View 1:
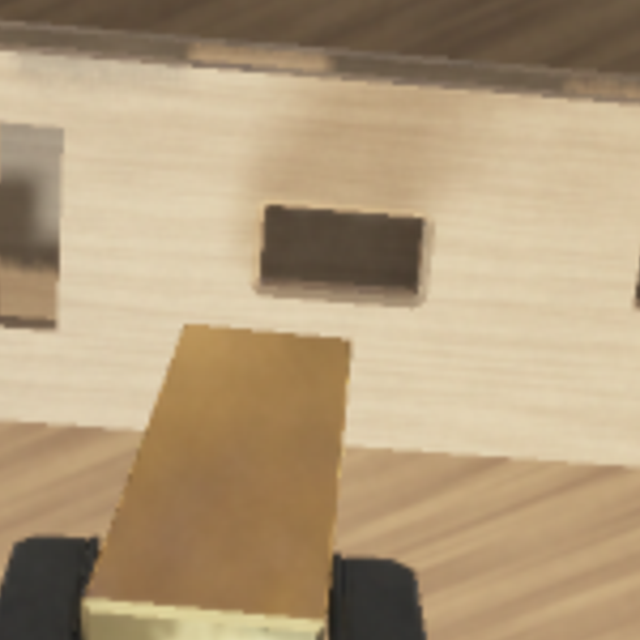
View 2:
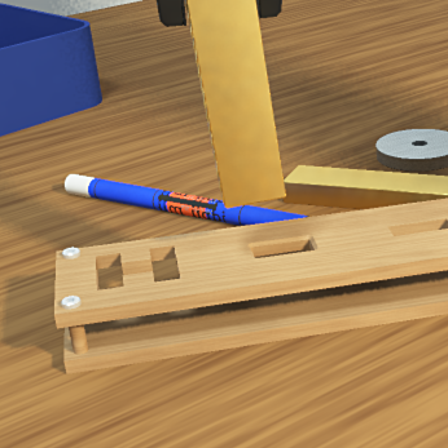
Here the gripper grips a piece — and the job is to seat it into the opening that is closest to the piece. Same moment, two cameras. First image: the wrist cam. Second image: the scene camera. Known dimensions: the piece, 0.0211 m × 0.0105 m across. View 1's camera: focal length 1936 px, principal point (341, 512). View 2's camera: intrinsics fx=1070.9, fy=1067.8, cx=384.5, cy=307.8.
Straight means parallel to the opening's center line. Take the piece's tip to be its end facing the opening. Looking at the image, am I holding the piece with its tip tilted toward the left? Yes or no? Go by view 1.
No
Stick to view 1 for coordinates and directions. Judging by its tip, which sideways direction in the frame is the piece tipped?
Right
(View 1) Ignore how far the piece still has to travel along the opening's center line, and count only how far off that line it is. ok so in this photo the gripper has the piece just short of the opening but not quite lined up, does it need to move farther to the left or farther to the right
farther to the right
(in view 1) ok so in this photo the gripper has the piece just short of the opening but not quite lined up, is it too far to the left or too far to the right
too far to the left
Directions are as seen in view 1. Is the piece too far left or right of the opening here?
left
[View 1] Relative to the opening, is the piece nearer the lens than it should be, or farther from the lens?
Farther
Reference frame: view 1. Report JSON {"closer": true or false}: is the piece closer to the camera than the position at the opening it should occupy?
{"closer": false}
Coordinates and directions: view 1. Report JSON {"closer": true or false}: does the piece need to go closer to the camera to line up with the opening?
{"closer": true}
